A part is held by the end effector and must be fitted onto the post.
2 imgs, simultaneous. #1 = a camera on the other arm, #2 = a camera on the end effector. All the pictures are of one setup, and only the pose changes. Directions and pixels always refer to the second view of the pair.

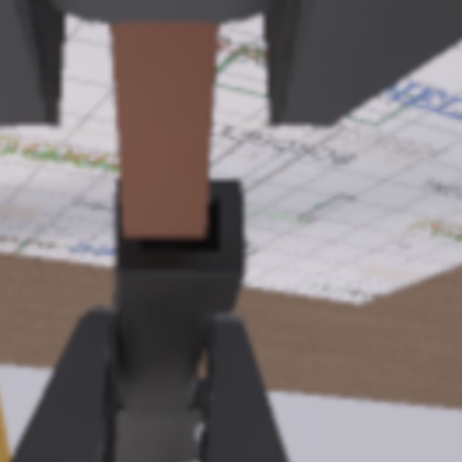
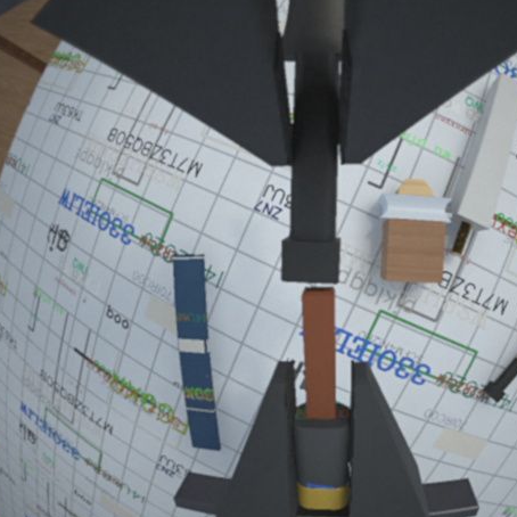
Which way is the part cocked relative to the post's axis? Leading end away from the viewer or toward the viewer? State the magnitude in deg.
Toward, 0.9°
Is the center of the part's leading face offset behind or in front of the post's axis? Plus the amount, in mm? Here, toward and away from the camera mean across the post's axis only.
Behind, 0.4 mm
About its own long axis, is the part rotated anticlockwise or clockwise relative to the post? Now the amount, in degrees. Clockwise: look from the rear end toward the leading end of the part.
Clockwise, 0.3°
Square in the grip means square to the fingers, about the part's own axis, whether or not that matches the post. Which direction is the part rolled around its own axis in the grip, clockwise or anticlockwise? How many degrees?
Clockwise, 4.6°

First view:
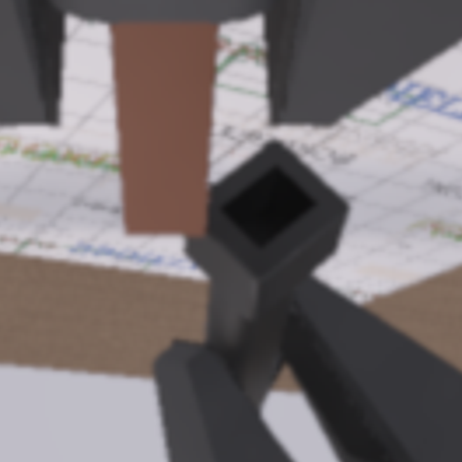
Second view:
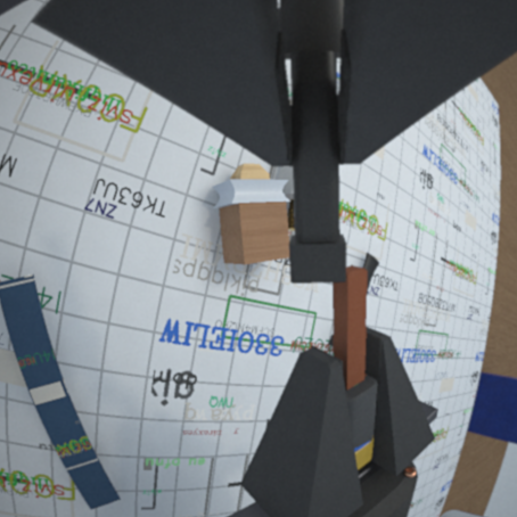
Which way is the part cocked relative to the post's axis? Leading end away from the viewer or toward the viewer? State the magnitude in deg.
Away, 0.3°
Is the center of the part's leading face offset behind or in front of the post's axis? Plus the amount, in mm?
In front, 6.1 mm
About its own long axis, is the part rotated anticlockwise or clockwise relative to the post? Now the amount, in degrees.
Clockwise, 41.2°
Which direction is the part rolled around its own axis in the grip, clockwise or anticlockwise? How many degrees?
0.0°

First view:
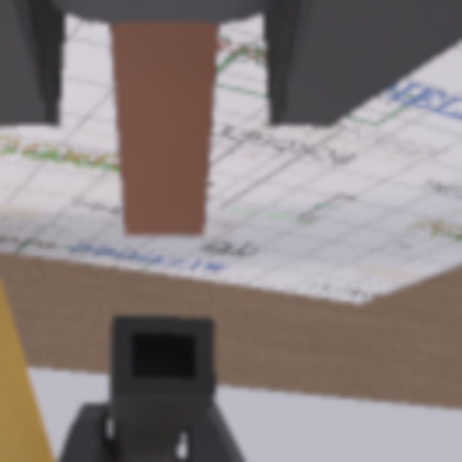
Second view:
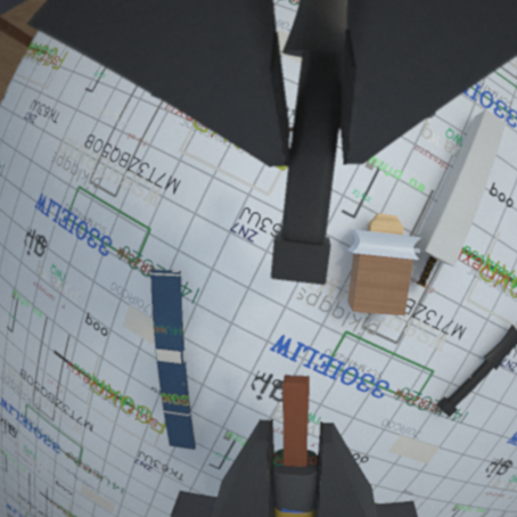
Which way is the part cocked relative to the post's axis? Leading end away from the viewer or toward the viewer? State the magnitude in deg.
0.0°
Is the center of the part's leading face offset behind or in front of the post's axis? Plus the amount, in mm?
In front, 2.1 mm
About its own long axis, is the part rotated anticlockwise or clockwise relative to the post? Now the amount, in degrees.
Clockwise, 0.3°
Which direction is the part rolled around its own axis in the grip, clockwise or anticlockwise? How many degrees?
0.0°

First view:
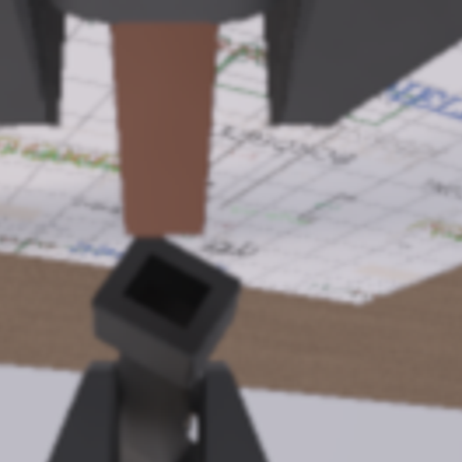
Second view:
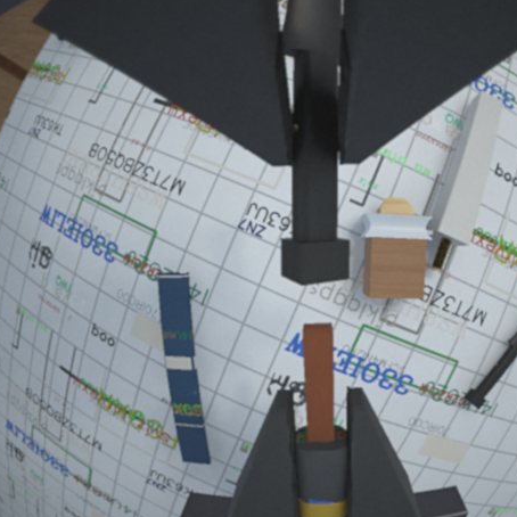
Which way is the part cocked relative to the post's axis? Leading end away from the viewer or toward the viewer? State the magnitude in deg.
0.0°
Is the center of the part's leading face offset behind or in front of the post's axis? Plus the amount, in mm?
In front, 2.1 mm
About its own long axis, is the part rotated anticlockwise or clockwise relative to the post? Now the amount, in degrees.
Anticlockwise, 30.5°
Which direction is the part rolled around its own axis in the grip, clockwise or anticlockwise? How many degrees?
Anticlockwise, 30.5°

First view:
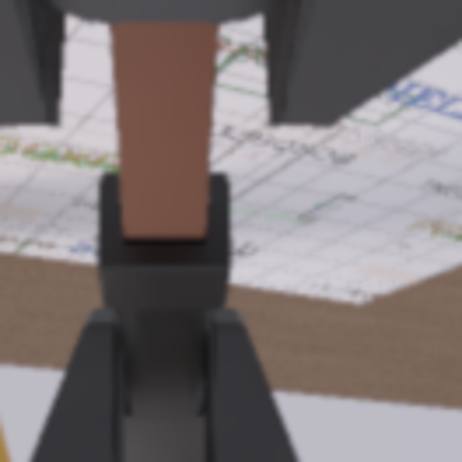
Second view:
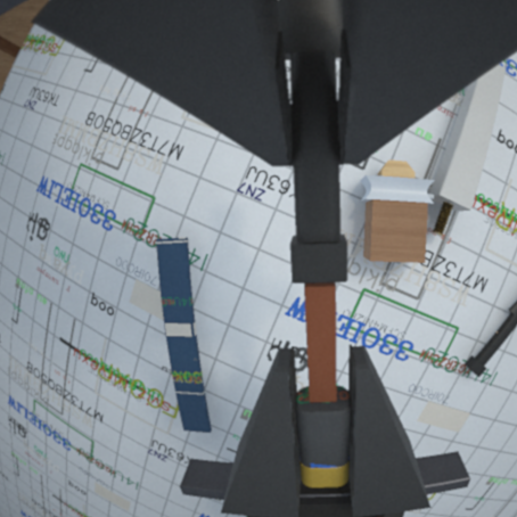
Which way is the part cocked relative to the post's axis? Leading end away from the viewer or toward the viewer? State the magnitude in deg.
0.0°
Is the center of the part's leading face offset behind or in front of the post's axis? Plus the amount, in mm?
0.0 mm
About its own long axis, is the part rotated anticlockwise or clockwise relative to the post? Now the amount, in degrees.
0.0°
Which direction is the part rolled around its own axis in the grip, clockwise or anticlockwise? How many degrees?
0.0°

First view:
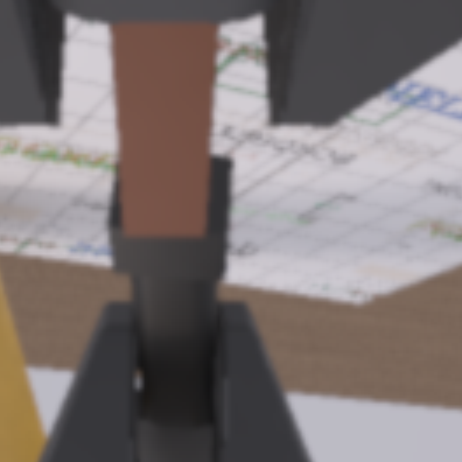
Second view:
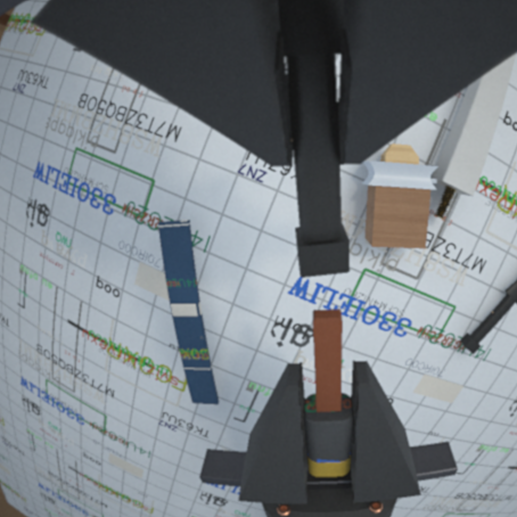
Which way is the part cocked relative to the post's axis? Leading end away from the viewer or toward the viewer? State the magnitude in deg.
Away, 7.6°
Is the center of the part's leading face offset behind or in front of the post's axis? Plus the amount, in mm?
Behind, 8.4 mm
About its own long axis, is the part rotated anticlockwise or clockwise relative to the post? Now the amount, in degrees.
Anticlockwise, 5.7°
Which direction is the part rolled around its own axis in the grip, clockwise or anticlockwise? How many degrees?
Anticlockwise, 5.8°
